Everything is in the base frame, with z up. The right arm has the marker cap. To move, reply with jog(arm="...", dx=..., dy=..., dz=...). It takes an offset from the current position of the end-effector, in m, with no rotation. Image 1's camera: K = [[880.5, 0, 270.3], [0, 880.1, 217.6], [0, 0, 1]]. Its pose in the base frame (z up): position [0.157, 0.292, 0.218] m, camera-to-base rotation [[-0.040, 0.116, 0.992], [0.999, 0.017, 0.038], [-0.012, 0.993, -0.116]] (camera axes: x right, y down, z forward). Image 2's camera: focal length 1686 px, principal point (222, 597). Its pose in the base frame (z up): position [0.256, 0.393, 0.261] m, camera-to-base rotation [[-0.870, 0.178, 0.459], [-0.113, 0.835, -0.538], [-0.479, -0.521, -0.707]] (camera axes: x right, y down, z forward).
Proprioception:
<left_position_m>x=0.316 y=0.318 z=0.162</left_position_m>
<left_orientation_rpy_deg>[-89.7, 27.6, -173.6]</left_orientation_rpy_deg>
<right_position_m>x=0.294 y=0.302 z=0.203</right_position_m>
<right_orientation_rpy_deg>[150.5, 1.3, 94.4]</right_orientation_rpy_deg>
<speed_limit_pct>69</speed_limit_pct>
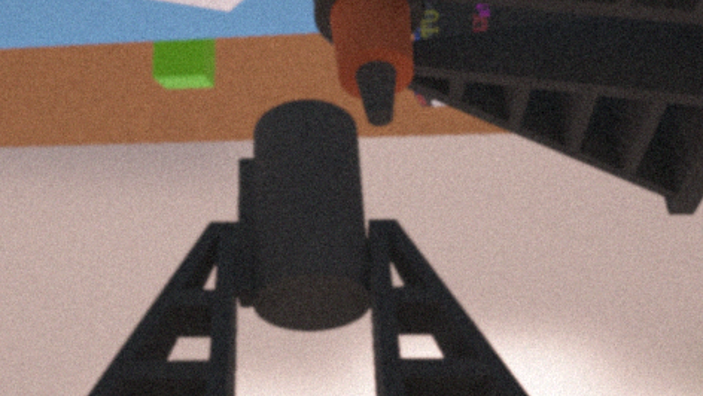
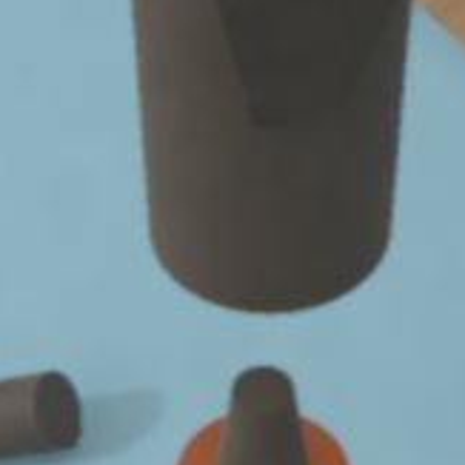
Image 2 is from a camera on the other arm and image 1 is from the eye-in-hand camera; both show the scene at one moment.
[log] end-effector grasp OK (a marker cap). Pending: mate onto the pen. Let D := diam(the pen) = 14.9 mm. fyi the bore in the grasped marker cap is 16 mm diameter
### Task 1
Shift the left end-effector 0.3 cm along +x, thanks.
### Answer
jog(arm="left", dx=0.003, dy=0.000, dz=0.000)
